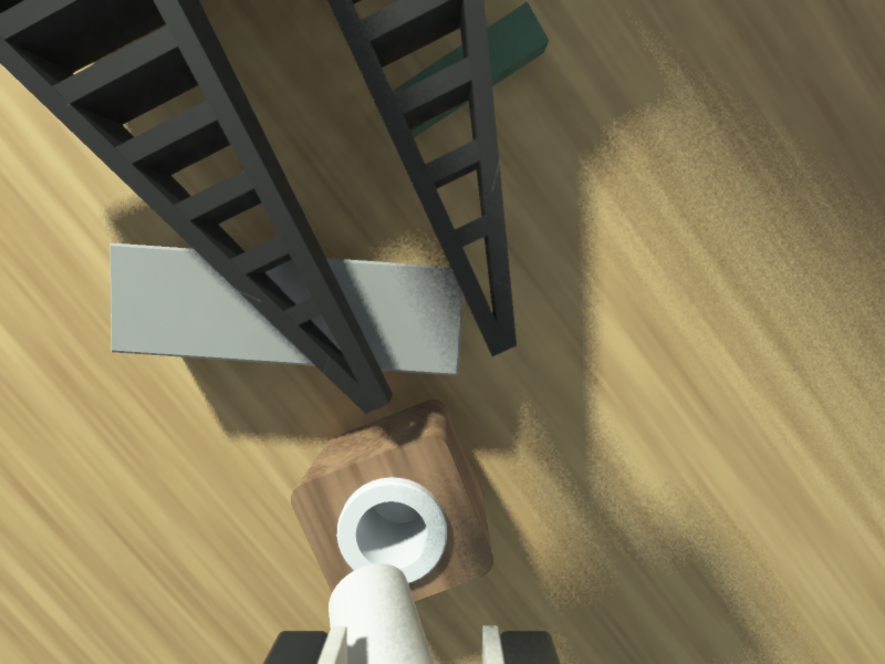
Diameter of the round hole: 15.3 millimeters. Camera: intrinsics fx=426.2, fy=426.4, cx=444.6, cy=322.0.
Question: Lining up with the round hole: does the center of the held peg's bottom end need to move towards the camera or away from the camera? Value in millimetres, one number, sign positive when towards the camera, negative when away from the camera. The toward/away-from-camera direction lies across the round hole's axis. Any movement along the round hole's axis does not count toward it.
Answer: 2.5

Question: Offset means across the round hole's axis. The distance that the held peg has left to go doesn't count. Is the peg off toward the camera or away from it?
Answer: away

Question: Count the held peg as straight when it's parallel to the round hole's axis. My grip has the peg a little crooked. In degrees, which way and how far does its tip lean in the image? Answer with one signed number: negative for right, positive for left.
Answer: 21°

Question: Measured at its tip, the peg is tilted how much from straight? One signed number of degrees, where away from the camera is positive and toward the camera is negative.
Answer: -4°

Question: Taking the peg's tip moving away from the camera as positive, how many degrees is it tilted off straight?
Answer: -4°

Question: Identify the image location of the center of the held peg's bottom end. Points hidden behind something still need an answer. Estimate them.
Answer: (368, 594)

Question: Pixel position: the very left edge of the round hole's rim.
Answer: (356, 528)

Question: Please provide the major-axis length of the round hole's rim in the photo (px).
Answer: 72 px

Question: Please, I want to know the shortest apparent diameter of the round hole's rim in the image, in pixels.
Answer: 67 px

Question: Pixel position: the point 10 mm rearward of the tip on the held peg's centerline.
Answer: (380, 646)

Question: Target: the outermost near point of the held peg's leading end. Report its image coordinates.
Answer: (376, 564)

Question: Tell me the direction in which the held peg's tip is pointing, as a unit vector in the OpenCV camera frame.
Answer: [-0.34, -0.25, 0.91]

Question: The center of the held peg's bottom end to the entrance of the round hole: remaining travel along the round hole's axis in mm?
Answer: 14.1 mm

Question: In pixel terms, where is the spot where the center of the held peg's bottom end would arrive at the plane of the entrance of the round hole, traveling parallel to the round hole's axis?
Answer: (380, 544)
